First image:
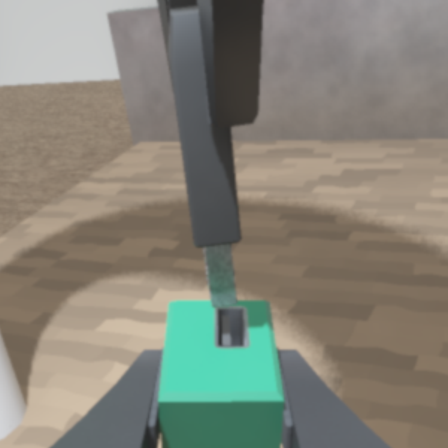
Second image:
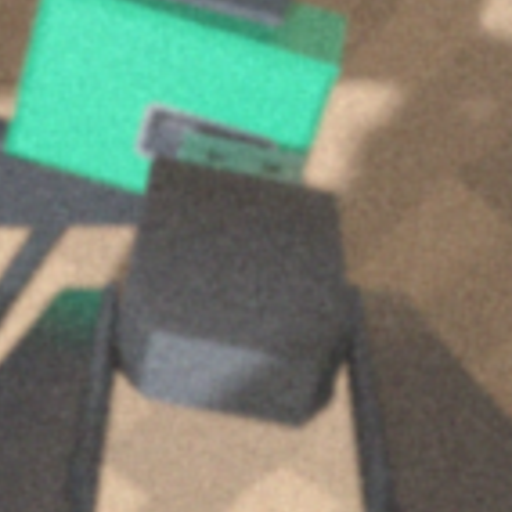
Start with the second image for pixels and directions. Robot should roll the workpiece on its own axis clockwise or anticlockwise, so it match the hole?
clockwise

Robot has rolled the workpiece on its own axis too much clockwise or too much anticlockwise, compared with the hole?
anticlockwise

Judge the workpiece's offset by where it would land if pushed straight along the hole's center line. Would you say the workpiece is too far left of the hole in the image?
No

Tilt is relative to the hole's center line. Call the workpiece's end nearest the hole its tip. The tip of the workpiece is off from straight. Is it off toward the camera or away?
away

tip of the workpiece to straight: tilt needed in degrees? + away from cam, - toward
-6°

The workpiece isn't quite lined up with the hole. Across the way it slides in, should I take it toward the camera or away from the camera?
away

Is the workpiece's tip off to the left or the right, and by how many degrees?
The left, 3°

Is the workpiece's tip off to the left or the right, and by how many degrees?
The left, 3°

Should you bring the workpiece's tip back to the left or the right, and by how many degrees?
The right, 3°

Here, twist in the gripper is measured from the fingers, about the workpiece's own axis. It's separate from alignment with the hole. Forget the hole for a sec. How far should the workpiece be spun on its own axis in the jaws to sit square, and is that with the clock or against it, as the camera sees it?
11 degrees against the clock

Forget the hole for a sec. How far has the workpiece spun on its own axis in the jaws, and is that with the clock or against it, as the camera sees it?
11 degrees with the clock
